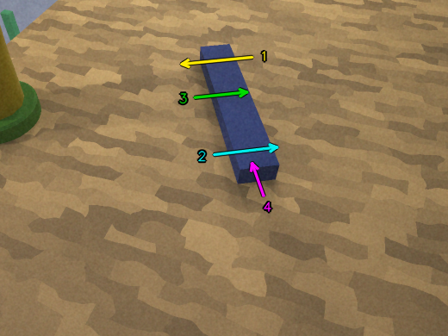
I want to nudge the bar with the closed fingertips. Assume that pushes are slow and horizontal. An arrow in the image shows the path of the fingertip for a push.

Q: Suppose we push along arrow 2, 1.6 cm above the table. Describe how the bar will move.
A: It slides, and turns counterclockwise by about 25° (seen from above).
